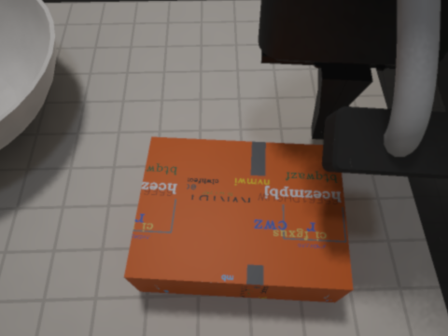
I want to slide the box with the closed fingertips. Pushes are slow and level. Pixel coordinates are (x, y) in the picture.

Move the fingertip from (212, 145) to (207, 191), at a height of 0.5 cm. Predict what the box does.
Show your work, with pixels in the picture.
In the picture, it goes mostly down.
The center of mass is at (240, 217). Projected to the push's height, it's at (240, 225).
The push's line passes left of the center of mass.
Pushing down, left of the center of mass, turns it counterclockwise.
Answer: It slides, and turns counterclockwise by about 10° (seen from above).
